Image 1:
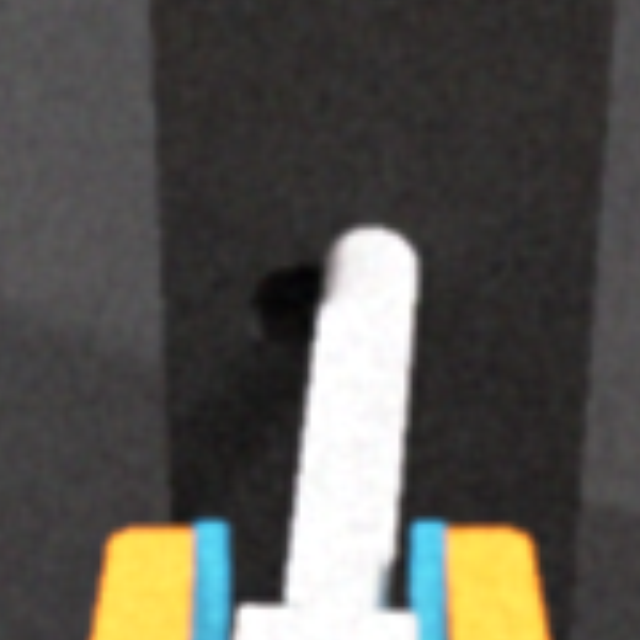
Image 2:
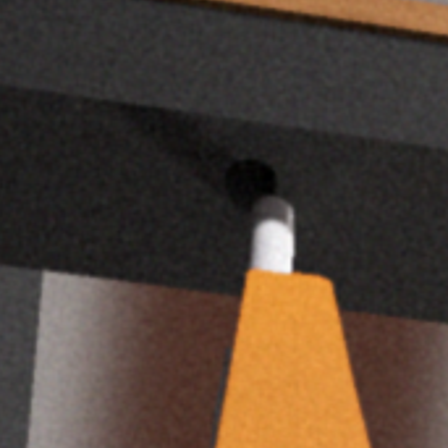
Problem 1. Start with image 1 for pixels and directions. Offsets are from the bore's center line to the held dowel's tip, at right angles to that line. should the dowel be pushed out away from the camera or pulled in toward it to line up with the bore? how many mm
pushed out away from the camera, 3.6 mm
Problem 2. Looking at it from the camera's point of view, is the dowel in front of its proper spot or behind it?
front
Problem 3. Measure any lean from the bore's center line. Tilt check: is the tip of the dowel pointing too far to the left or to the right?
right
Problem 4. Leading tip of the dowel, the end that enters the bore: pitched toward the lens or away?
Toward the lens
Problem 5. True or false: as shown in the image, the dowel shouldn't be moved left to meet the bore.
False
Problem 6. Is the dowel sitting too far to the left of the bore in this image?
No
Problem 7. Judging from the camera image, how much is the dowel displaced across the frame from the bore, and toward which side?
4.4 mm toward the right
